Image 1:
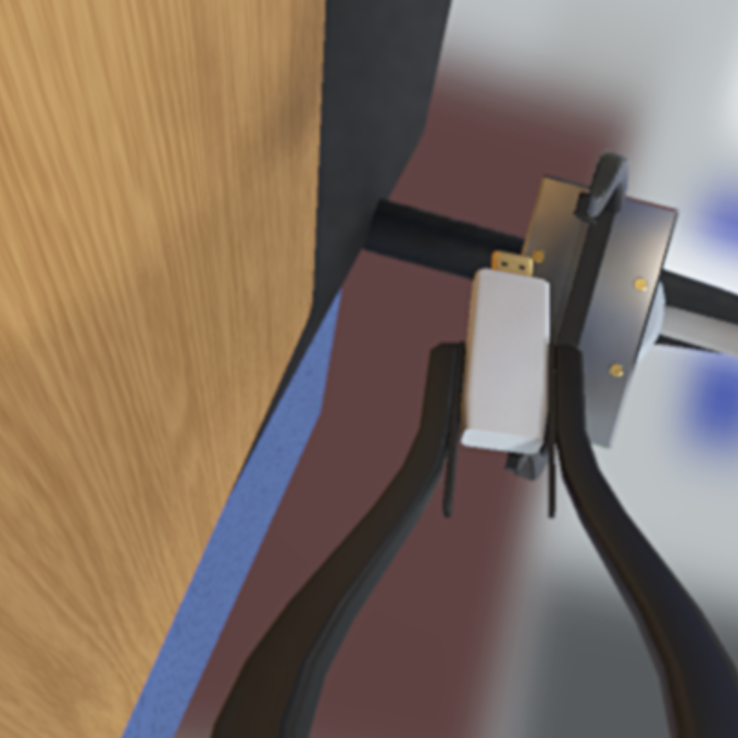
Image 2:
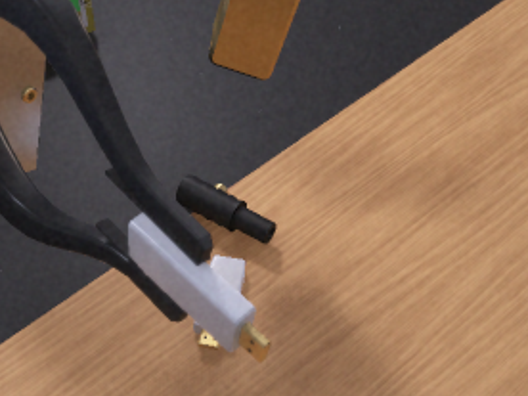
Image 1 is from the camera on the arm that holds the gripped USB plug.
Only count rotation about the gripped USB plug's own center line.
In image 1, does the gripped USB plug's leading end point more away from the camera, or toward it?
Away

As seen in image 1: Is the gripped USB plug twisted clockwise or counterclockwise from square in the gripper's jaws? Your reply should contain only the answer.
Clockwise
